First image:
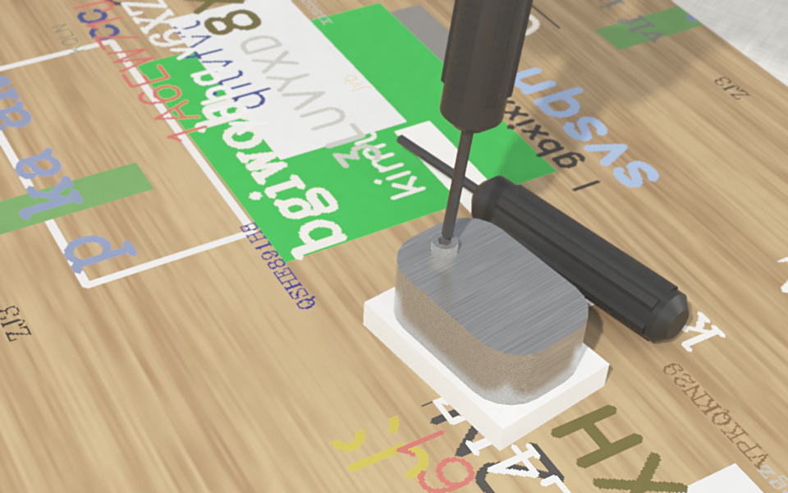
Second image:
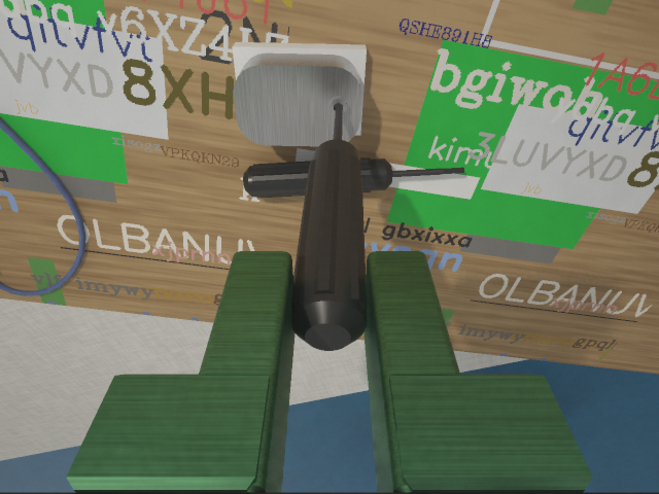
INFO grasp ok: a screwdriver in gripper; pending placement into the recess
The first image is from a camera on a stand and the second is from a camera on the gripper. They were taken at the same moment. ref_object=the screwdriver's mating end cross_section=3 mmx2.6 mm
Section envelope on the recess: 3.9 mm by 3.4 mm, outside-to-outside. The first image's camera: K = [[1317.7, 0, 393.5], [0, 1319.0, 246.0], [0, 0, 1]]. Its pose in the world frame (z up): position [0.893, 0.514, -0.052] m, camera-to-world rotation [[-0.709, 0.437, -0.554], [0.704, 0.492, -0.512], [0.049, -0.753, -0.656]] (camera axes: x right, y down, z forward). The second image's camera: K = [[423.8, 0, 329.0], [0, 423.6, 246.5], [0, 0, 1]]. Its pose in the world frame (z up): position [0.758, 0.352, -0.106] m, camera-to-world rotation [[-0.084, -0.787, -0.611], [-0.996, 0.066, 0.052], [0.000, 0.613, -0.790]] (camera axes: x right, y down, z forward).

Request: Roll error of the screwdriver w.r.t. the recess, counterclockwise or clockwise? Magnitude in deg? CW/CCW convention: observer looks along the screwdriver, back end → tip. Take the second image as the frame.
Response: counterclockwise, 1 deg
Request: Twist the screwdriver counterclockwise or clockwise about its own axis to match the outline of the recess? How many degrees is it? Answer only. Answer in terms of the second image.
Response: clockwise, 1 deg
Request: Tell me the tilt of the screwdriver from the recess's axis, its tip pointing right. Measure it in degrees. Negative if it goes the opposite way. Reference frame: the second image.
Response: 2
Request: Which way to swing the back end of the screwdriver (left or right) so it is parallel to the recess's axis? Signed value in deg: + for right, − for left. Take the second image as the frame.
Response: 2
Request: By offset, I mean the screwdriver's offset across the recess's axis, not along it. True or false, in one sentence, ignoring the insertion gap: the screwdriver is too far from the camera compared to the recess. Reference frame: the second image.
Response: True, it is too far from the camera.
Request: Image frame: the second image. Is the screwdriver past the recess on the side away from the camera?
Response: Yes
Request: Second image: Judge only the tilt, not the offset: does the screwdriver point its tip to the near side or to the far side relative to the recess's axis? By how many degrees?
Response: near side, 4 deg
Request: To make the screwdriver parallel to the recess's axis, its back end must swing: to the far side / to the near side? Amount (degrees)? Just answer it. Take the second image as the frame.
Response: near side, 4 deg
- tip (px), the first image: (446, 235)
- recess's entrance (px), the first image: (445, 240)
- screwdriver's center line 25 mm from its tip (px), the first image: (463, 154)
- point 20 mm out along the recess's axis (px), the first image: (451, 177)
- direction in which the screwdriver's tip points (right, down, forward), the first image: [-0.13, 0.76, 0.64]
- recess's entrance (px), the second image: (338, 107)
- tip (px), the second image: (338, 110)
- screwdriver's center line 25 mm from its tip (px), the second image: (337, 142)
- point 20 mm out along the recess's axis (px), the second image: (339, 128)
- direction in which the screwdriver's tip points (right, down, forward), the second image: [0.04, -0.67, 0.74]
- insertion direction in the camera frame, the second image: [0.00, -0.61, 0.79]
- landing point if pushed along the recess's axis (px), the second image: (338, 109)
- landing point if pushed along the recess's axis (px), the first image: (446, 238)
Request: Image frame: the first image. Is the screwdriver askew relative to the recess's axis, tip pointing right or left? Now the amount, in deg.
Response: left, 4 deg
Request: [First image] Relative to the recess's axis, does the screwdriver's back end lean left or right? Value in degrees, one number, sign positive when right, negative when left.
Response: 4
